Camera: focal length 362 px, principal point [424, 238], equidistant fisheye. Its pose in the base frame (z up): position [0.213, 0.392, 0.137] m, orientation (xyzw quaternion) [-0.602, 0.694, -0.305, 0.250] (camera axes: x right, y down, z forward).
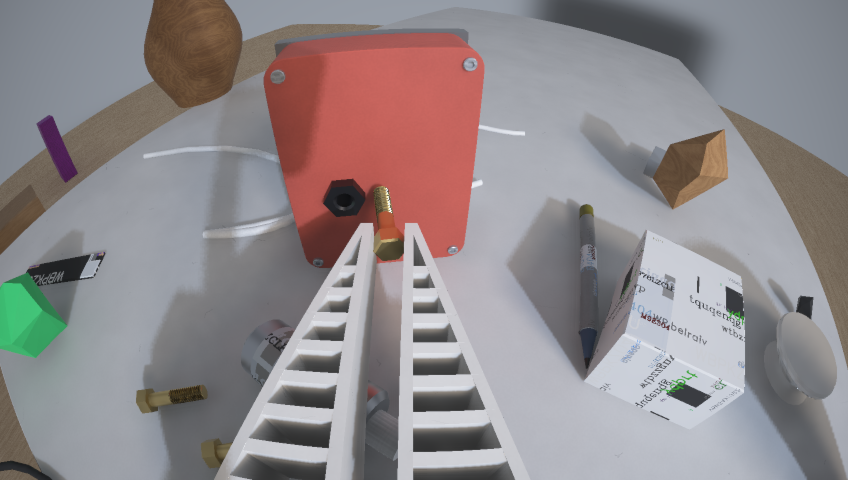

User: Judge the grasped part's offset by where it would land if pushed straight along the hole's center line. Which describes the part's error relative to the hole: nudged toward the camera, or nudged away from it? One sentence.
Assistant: It's nudged toward the camera.
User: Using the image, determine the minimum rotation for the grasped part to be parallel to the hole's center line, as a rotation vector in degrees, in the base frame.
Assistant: [0, 0, -2]
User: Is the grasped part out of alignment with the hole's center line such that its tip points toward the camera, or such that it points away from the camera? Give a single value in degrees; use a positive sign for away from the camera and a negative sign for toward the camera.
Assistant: 0
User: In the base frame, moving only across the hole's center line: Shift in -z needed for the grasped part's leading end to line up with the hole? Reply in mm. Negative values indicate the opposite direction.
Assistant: +3.3
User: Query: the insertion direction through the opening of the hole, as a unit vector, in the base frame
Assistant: [1.00, 0.00, 0.00]
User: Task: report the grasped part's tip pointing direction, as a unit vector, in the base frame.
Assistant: [1.00, 0.03, 0.00]
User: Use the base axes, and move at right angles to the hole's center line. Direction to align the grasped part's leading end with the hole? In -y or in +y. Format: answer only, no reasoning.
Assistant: +y
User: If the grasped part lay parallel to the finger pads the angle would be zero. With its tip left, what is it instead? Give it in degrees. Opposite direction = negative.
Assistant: +10
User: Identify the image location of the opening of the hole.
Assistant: [344, 201]
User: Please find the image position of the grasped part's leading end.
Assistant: [381, 191]
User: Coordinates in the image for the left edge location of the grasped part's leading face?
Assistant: [373, 192]
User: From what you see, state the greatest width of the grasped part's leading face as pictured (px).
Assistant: 15
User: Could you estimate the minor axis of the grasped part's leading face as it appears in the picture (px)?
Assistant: 13
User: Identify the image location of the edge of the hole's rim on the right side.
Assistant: [352, 201]
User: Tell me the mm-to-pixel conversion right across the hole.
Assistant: 2.6
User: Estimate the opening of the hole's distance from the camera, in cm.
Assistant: 13.8 cm
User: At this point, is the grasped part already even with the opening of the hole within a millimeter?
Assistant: Yes
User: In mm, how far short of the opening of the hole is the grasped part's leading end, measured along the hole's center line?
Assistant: 0.2 mm
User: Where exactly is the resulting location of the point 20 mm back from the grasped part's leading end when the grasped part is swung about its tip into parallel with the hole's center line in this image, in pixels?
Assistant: [384, 227]
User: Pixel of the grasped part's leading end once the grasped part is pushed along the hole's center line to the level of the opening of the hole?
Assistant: [381, 191]
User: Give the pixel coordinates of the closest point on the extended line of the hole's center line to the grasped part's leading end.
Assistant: [344, 202]
